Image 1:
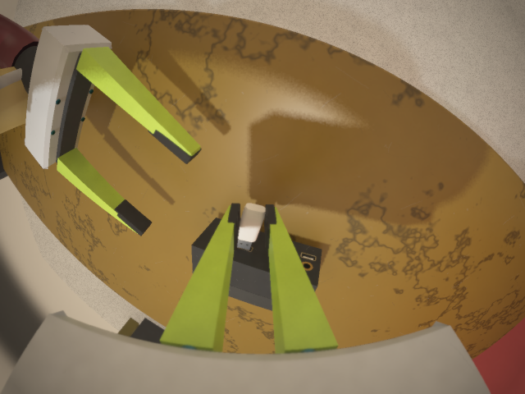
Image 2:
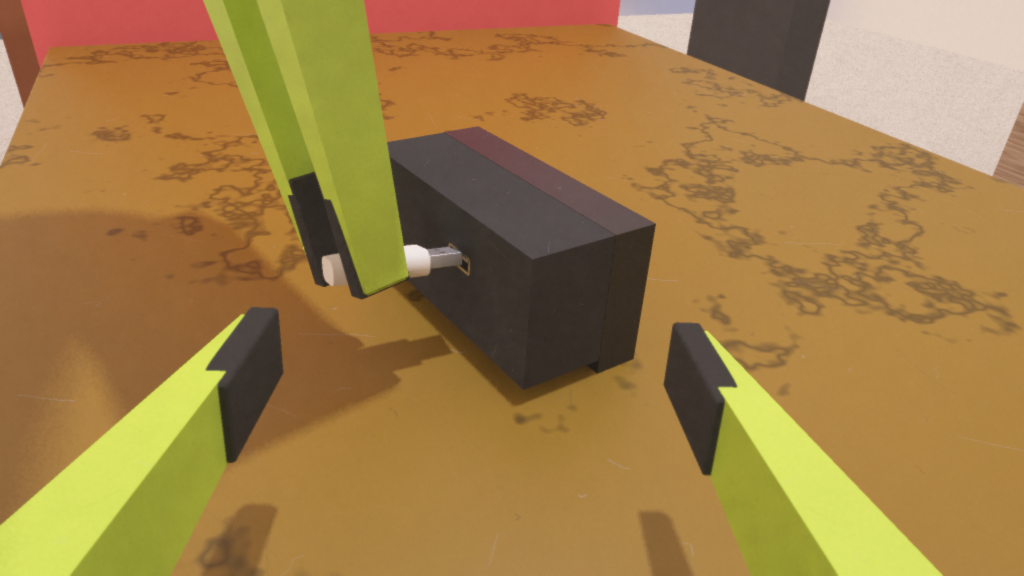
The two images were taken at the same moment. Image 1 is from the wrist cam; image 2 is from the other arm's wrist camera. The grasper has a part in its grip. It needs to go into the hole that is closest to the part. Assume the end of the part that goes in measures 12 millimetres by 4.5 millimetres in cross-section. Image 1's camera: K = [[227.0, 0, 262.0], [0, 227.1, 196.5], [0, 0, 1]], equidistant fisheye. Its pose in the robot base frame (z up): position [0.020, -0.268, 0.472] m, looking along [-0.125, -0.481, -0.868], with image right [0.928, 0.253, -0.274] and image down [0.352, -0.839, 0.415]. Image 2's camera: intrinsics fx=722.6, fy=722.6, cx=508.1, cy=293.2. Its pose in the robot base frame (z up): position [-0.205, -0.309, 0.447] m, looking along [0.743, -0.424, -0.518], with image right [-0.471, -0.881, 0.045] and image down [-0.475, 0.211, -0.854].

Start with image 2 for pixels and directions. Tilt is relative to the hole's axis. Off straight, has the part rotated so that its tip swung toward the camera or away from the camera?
Toward the camera
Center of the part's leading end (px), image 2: [455, 255]
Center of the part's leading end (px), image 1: [242, 246]
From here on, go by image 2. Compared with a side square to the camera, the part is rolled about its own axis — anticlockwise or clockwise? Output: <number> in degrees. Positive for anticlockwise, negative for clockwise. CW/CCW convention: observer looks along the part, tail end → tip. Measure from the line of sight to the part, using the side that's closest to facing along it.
-11.8
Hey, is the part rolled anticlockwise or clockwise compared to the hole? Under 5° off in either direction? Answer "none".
Anticlockwise
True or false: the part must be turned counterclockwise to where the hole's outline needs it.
False
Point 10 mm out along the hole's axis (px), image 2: [433, 265]
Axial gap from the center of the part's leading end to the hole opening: 2.1 mm
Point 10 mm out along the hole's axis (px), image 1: [246, 238]
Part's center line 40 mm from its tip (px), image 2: [340, 269]
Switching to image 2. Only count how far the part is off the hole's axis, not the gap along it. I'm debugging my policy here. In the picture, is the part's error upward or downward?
Upward
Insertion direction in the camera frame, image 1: [-0.16, 0.87, 0.47]
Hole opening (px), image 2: [459, 259]
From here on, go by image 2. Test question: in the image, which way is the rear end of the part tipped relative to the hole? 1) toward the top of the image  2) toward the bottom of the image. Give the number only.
1
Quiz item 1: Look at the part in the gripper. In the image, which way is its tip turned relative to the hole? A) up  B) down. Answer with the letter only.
B
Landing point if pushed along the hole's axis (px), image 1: [242, 248]
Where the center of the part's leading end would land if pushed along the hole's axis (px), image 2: [460, 254]
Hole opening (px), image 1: [244, 247]
